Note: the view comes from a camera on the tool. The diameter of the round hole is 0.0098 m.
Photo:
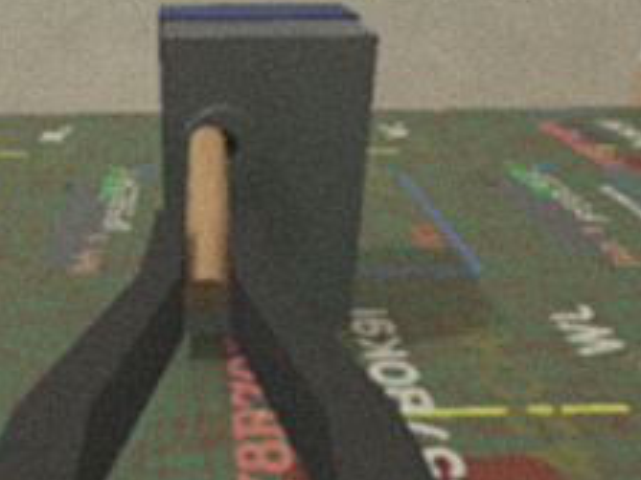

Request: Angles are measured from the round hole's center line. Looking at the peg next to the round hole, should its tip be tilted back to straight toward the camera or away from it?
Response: Its tip should be tilted back away from the camera.
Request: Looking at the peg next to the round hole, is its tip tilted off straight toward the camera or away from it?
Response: Its tip is tilted off toward the camera.
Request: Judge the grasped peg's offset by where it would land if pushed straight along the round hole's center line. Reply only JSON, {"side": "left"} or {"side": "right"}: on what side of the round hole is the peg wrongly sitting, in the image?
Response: {"side": "left"}
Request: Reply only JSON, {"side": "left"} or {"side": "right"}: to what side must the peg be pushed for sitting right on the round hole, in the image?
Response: {"side": "right"}
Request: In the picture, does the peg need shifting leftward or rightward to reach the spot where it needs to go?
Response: It needs shifting rightward.
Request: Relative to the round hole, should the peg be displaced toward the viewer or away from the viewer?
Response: Away from the viewer
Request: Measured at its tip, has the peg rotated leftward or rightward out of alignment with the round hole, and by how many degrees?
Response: Rightward, 4°
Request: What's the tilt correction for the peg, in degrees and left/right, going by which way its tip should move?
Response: 4° left
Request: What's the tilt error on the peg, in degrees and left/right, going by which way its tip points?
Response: 4° right
